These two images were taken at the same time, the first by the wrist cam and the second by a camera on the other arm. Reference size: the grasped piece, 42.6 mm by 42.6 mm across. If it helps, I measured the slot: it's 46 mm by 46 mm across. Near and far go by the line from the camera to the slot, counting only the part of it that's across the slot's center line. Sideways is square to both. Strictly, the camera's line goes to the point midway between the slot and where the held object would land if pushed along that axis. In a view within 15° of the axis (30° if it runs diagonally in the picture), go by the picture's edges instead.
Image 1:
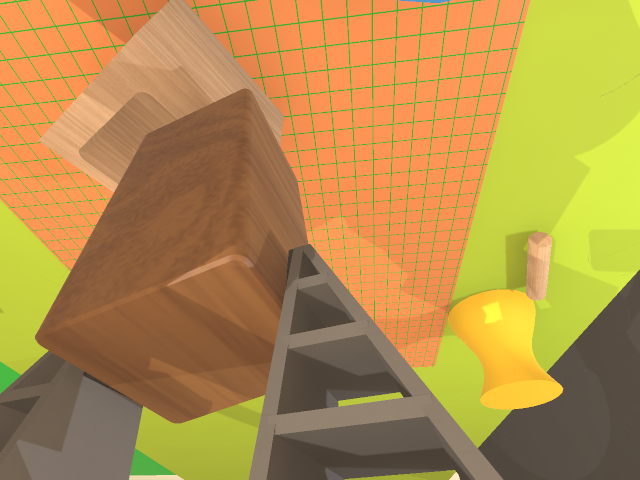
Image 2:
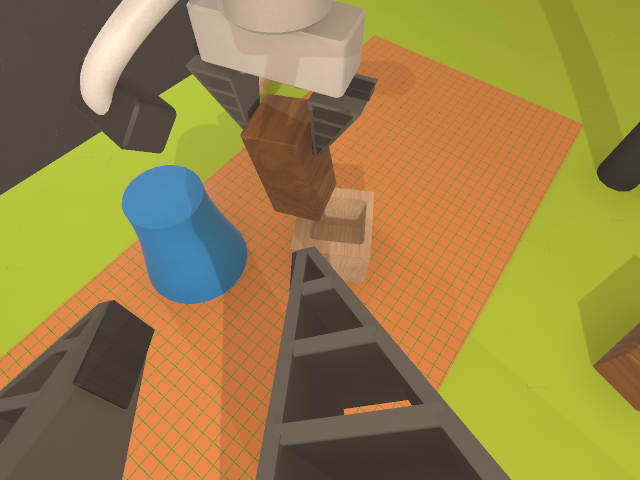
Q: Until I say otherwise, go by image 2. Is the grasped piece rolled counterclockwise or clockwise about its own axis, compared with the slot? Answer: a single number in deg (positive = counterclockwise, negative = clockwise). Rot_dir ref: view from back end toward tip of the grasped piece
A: -15
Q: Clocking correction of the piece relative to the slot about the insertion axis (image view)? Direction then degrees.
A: CCW 15 deg
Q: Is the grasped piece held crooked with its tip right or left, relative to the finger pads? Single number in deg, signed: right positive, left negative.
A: 10
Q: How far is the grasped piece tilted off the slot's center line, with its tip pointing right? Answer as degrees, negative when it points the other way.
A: 10
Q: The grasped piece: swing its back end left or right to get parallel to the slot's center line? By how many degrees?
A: 10° right
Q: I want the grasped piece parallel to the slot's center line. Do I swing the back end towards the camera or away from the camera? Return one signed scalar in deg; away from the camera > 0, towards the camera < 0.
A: 0
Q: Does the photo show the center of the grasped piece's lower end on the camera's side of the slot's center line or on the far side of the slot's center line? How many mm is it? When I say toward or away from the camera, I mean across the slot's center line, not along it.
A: 15.1 mm to the far side
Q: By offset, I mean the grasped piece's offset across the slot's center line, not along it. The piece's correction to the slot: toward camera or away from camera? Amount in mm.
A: Toward camera, 15.1 mm.
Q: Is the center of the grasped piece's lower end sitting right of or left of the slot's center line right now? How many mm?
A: 29.0 mm left
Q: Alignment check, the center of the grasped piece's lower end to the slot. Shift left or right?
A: right
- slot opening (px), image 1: [157, 163]
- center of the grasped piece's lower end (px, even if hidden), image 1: [226, 161]
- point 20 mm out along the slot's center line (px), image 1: [141, 194]
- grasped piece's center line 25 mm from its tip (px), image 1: [221, 197]
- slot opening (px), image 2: [338, 218]
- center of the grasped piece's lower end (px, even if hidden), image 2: [305, 196]
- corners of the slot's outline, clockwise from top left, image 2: [315, 194], [366, 200], [364, 244], [308, 238]
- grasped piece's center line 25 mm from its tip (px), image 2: [299, 177]
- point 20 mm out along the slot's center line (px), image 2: [340, 205]
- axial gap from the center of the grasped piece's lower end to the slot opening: 9.8 mm
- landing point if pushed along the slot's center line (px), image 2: [305, 203]
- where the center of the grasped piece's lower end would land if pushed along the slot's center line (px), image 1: [230, 147]
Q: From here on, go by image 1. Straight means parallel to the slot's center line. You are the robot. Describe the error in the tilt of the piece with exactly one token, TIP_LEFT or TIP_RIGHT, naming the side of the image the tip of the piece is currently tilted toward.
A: TIP_LEFT
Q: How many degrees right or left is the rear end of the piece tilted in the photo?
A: 3° right.
